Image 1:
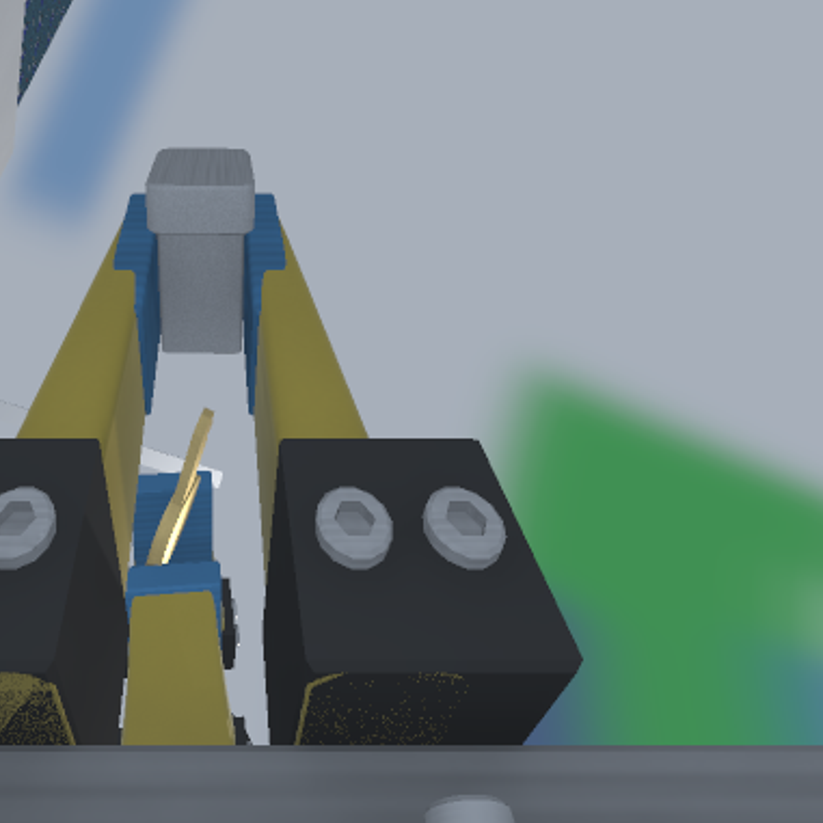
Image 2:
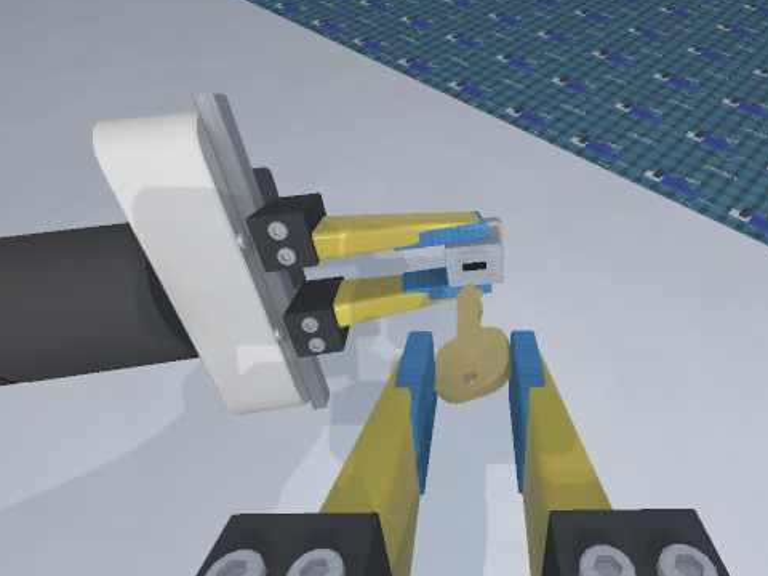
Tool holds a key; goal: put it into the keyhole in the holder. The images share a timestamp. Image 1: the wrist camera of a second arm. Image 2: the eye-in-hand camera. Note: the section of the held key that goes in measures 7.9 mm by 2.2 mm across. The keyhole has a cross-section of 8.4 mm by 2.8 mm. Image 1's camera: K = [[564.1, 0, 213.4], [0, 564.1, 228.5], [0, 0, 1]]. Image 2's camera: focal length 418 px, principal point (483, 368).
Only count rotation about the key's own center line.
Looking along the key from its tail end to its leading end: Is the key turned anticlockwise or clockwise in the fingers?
anticlockwise
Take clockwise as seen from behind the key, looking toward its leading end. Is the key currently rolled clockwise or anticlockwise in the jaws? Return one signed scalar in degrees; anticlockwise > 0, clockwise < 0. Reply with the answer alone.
24
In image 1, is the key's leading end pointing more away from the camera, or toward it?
toward
